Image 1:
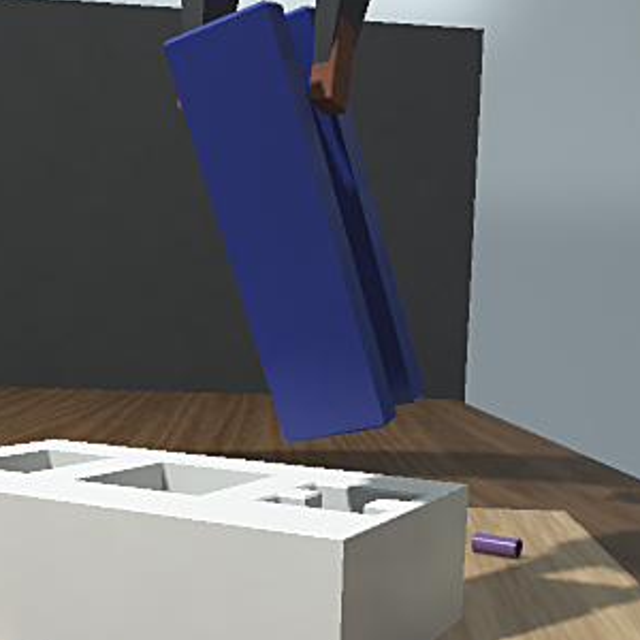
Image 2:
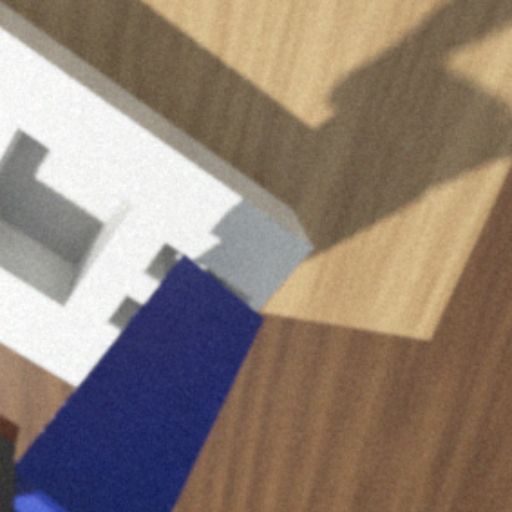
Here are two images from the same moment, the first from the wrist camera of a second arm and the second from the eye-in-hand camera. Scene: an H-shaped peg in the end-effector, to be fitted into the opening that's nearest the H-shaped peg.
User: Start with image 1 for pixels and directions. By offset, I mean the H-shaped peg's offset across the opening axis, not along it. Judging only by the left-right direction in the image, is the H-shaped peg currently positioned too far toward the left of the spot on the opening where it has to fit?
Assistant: No
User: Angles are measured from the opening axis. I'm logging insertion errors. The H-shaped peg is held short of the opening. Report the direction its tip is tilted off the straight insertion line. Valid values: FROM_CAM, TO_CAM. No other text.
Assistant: FROM_CAM
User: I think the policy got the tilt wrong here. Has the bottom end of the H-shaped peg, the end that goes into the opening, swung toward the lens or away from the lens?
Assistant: away
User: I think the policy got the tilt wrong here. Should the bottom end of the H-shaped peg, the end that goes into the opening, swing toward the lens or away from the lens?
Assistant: toward
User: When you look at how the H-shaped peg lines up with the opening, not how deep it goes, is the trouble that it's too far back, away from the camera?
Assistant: Yes
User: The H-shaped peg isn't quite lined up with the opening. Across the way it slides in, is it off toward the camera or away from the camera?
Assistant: away
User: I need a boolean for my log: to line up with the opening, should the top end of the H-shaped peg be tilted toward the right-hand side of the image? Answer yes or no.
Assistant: yes
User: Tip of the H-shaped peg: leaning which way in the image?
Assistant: Right
